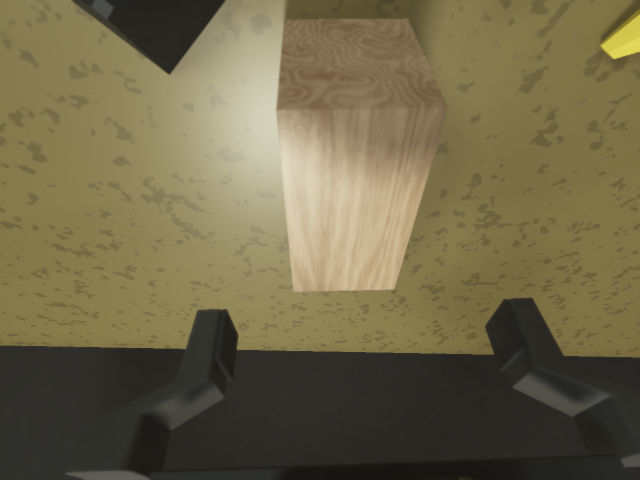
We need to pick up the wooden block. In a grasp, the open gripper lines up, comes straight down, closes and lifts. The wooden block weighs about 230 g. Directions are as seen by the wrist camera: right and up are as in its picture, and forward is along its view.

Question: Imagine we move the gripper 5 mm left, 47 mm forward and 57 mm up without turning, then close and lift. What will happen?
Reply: It's held firmly, and lifts cleanly.

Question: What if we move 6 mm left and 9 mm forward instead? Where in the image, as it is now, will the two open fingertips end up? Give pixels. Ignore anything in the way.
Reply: (222, 316) and (465, 308)

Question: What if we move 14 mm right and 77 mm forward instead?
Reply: (291, 291) and (453, 285)

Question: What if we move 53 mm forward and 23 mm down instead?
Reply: (258, 344) and (442, 337)

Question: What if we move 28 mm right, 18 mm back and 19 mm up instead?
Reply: (311, 272) and (612, 261)

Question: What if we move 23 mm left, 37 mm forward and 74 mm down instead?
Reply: (201, 470) and (402, 463)

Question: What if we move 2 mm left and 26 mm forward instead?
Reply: (243, 308) and (459, 300)

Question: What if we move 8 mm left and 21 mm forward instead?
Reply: (225, 310) and (448, 302)

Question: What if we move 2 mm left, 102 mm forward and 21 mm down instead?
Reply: (268, 319) and (413, 314)
